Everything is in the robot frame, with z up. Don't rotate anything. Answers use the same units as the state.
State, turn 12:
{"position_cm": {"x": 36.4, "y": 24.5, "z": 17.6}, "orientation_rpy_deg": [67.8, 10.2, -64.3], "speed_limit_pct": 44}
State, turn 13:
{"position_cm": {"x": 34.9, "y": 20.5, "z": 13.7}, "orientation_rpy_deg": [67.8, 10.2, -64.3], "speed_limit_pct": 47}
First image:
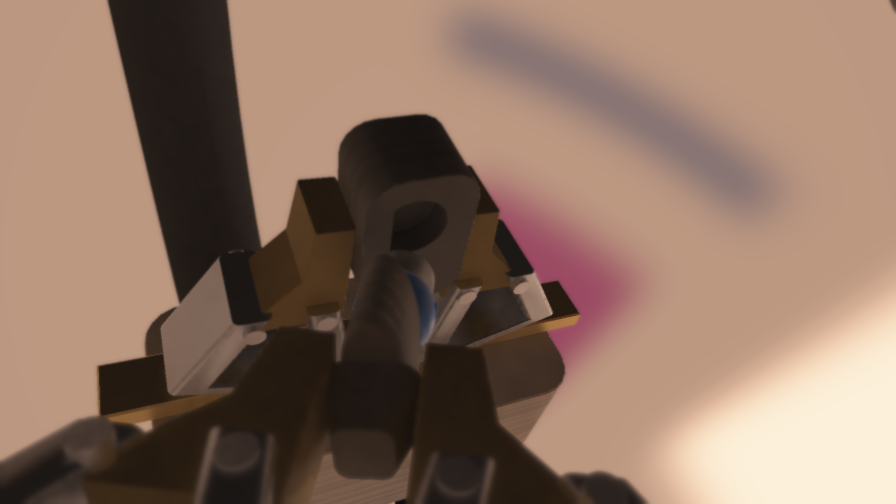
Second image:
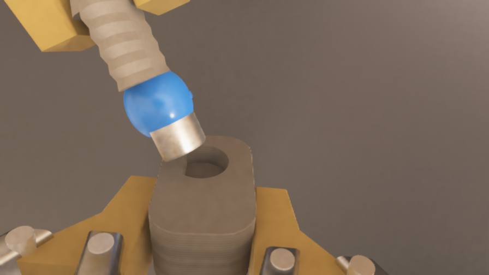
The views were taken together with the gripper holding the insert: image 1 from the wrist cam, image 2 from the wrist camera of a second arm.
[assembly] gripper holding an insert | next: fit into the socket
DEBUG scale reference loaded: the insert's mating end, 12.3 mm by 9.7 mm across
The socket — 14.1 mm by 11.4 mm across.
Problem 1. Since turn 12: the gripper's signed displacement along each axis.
{"x": -1.5, "y": -4.0, "z": -3.9}
